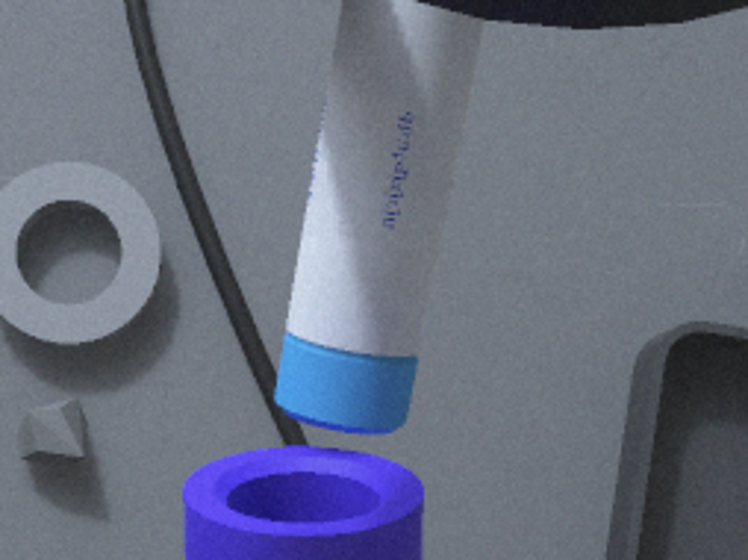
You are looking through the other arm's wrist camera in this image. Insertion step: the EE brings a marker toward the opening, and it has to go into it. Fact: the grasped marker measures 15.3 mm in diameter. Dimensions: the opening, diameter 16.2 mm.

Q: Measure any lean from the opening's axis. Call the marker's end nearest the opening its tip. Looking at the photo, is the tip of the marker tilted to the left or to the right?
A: To the left.
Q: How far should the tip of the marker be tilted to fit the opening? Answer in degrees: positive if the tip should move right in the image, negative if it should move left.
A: +10°
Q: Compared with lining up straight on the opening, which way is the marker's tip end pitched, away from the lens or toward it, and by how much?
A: Toward the lens, 6°
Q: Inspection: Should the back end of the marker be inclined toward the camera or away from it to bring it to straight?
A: The back end should be inclined 6° toward the camera.
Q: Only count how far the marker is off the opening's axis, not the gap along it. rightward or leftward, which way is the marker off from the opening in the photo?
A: rightward
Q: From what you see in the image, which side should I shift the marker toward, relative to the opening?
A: The left
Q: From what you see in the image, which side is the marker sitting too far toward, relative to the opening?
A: The right
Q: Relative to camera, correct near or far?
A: Near
